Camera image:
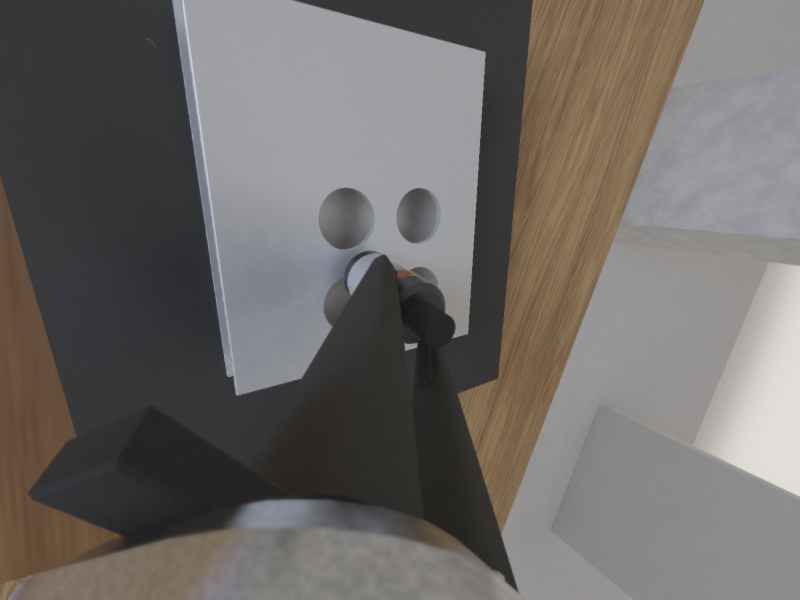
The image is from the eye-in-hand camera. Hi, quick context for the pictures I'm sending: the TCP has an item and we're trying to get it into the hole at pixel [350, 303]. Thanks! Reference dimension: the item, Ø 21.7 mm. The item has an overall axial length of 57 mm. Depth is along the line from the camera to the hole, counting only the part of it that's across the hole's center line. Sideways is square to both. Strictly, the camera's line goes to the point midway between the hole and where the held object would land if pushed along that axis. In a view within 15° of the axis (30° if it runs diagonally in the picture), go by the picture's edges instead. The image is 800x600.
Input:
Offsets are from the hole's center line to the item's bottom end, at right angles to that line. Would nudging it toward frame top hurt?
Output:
Yes
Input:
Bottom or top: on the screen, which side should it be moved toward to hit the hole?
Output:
bottom
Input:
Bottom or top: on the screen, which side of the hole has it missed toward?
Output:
top
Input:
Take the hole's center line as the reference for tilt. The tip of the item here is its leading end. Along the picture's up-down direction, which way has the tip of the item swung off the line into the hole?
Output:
Upward
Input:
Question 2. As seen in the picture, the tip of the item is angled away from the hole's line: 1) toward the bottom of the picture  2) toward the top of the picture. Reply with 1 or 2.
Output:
2
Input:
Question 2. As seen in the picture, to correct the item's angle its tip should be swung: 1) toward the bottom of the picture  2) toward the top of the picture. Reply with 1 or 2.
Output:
1
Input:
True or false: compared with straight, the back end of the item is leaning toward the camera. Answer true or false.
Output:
true
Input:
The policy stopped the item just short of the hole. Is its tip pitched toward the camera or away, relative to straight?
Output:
Its tip is pitched away from the camera.
